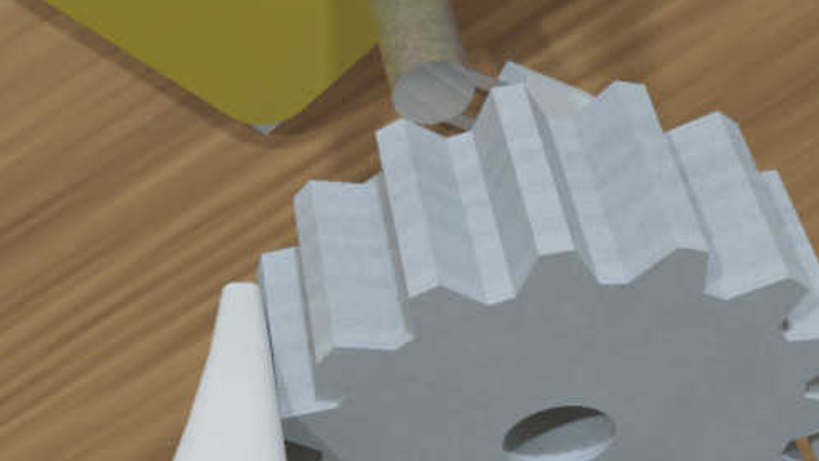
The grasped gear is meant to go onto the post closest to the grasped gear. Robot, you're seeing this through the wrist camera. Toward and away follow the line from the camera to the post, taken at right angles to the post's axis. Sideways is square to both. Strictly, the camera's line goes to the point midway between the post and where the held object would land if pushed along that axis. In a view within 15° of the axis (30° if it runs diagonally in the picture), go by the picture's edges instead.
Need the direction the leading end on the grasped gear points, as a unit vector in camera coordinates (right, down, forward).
[-0.02, -0.73, 0.68]

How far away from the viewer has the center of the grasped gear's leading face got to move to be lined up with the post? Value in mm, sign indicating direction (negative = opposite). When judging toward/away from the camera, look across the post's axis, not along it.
1.2

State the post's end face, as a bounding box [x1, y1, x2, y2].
[392, 60, 474, 124]

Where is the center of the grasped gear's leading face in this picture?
(515, 276)

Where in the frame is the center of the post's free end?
(433, 93)

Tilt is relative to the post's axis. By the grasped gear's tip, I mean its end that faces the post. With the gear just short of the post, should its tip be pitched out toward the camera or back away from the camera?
Back away from the camera

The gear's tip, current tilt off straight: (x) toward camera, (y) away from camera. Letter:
x

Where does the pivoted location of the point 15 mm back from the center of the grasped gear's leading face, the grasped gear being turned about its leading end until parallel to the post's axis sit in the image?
(548, 391)

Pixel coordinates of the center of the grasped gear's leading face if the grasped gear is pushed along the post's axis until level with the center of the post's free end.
(457, 77)

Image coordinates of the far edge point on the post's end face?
(441, 122)

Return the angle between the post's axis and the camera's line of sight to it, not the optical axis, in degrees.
41

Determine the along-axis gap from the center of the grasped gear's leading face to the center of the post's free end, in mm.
31.9

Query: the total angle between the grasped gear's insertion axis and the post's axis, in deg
2
